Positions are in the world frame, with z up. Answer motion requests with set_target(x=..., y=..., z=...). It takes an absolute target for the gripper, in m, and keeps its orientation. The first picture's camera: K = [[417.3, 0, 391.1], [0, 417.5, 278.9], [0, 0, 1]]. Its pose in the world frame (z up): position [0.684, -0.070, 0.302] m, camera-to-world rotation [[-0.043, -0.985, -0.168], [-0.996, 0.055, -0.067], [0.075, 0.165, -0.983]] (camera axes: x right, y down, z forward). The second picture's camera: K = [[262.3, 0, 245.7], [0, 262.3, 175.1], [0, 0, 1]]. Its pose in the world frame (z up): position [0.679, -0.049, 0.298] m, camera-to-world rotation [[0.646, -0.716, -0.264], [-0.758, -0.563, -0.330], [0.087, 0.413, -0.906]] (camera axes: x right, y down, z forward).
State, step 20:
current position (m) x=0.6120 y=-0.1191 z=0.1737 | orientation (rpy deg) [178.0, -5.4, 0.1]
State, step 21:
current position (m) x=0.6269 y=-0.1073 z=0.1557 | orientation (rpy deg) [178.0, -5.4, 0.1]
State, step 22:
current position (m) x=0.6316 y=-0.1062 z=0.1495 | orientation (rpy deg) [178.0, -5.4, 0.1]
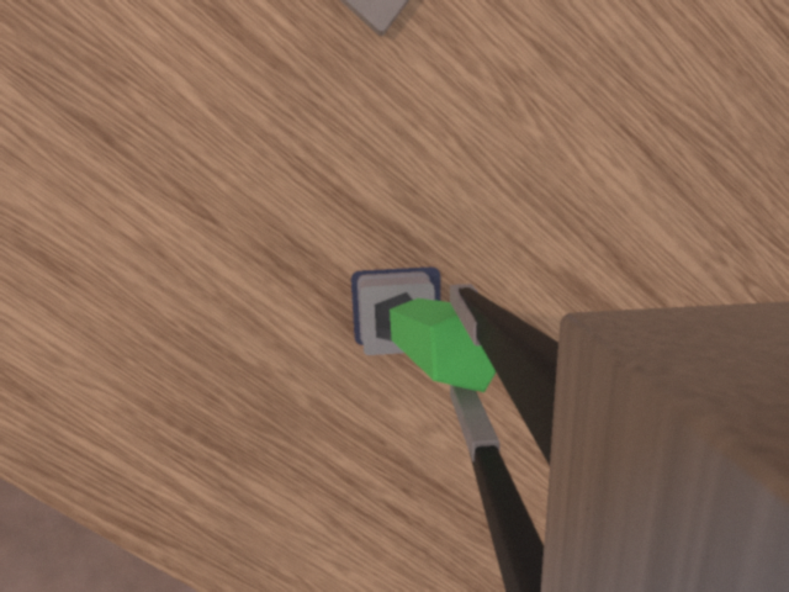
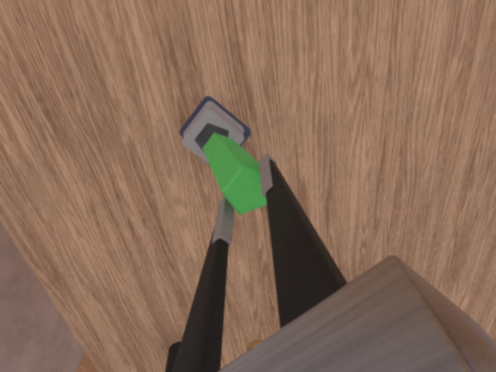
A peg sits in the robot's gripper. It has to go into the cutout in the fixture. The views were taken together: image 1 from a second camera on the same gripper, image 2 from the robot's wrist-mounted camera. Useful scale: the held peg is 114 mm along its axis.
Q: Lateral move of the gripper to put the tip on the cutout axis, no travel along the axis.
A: set_target(x=0.6308, y=-0.0995, z=0.1495)
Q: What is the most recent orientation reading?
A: [178.0, -5.4, 0.1]
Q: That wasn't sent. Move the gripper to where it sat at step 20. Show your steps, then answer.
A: Now at x=0.6316 y=-0.1062 z=0.1495
Move by x=-0.0196 y=-0.0129 z=0.0242
x: 0.6316 - 0.0196 = 0.6120
y: -0.1062 - 0.0129 = -0.1191
z: 0.1495 + 0.0242 = 0.1737
Final answer: set_target(x=0.6120, y=-0.1191, z=0.1737)
